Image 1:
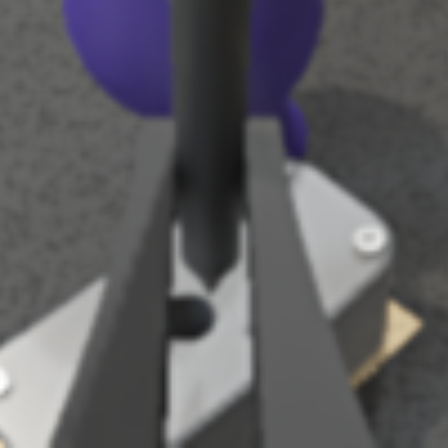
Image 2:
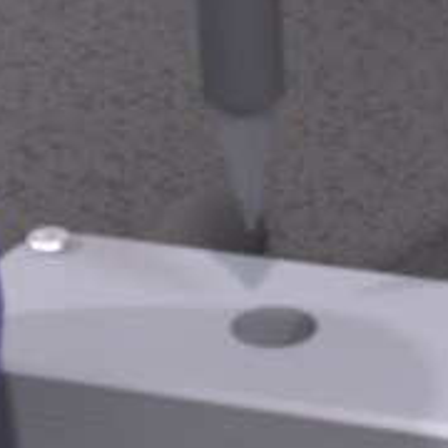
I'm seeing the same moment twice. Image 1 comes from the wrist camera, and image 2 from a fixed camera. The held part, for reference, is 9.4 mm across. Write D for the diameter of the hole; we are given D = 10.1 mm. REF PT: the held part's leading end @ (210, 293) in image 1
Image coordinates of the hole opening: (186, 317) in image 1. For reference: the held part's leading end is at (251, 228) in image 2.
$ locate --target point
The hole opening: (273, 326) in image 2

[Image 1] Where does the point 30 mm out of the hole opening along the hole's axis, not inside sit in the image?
(166, 244)

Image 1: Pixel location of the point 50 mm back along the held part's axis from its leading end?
(210, 147)

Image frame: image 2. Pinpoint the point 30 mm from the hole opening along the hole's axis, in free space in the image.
(270, 88)

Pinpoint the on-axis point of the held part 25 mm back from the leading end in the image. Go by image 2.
(239, 20)

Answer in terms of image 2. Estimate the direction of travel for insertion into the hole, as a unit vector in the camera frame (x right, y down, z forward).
[0.07, 0.86, 0.50]

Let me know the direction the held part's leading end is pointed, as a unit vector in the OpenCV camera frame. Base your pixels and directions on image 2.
[0.10, 0.90, 0.42]

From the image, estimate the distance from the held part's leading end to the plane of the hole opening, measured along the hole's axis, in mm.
10.5 mm

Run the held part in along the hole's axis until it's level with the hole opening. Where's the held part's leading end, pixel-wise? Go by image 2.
(252, 309)

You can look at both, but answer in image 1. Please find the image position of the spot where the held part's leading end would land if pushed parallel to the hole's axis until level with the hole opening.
(216, 317)

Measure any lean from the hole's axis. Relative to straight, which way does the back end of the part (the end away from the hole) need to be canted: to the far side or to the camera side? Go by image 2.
Camera side

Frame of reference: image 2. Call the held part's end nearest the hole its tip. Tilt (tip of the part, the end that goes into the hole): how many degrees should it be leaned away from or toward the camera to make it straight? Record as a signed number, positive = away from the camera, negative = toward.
5°

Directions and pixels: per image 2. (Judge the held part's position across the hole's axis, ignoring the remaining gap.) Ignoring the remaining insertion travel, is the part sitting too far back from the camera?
Yes.

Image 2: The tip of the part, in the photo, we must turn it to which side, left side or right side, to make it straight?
left

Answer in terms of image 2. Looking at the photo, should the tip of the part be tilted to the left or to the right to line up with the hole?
To the left.
